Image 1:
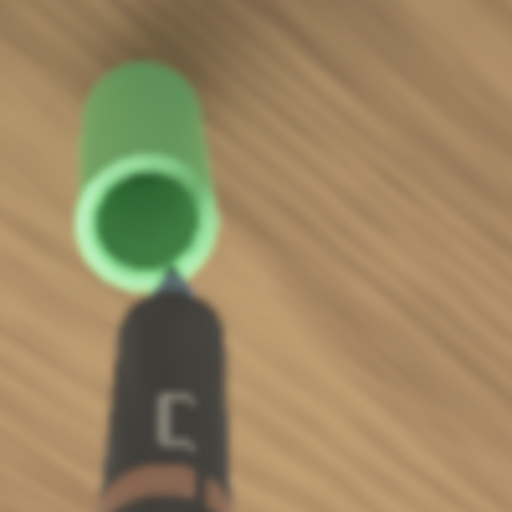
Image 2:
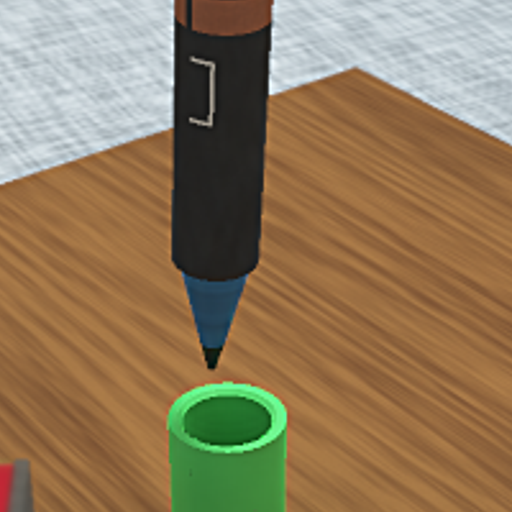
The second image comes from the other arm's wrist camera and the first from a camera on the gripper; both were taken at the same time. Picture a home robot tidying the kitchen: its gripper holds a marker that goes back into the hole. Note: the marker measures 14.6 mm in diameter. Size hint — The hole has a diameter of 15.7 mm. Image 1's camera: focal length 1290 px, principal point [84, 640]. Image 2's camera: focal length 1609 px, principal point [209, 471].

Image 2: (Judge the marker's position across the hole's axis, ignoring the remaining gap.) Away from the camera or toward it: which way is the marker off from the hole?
away

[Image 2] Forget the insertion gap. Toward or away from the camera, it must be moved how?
Toward the camera

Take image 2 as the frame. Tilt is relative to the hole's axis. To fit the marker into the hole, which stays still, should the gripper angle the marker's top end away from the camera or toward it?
Angle the top end 3 degrees away from the camera.

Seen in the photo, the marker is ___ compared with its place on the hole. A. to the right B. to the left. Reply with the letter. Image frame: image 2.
B

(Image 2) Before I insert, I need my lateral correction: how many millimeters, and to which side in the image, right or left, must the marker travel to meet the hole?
2.6 mm, right

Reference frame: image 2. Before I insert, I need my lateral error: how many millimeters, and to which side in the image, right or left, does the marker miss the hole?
2.6 mm, left

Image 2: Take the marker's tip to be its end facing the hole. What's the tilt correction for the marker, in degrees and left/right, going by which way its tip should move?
2° right
